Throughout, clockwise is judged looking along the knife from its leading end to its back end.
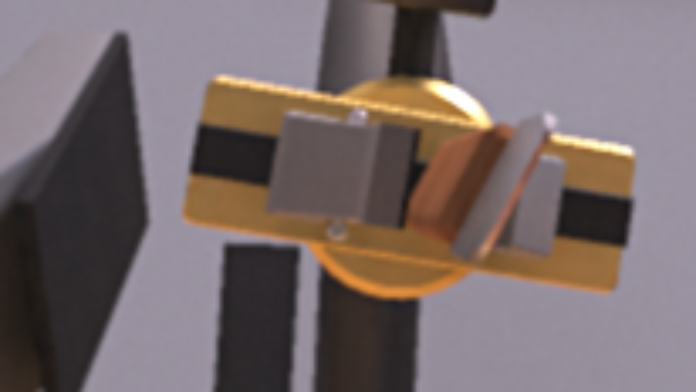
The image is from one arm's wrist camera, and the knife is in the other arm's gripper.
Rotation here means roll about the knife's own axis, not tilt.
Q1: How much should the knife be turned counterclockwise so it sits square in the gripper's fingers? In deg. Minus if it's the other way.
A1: 19

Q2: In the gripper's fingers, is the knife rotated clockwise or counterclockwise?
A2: clockwise
